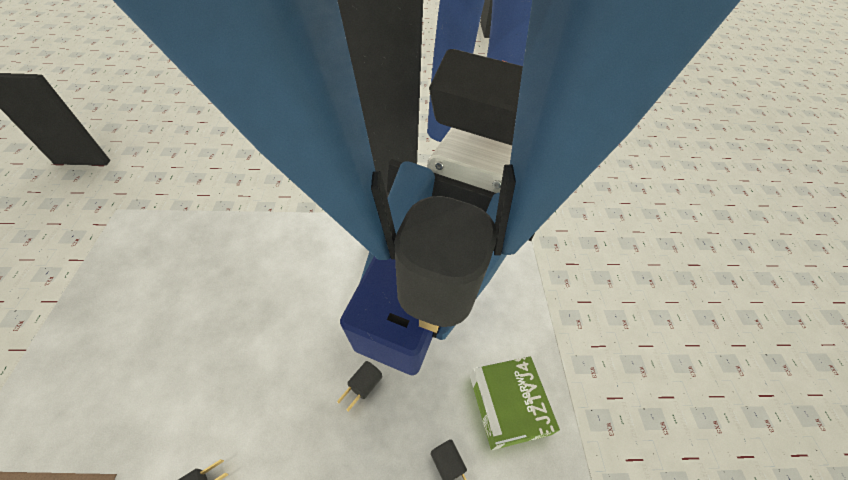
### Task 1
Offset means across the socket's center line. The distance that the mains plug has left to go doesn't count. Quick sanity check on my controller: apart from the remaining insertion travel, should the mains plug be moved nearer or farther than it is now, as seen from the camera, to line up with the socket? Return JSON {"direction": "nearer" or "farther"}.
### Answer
{"direction": "farther"}
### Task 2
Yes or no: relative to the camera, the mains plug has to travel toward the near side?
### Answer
No
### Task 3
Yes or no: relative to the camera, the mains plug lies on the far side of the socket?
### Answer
No
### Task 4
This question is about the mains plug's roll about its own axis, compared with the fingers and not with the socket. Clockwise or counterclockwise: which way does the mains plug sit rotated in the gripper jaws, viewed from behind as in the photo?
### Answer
Clockwise
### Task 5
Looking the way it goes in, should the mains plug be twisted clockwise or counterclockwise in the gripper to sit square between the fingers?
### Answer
It should be twisted counterclockwise in the gripper.
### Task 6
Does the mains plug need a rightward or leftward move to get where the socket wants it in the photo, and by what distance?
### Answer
Leftward, 10.3 mm
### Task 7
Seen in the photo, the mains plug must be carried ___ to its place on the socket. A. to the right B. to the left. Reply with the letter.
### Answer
B
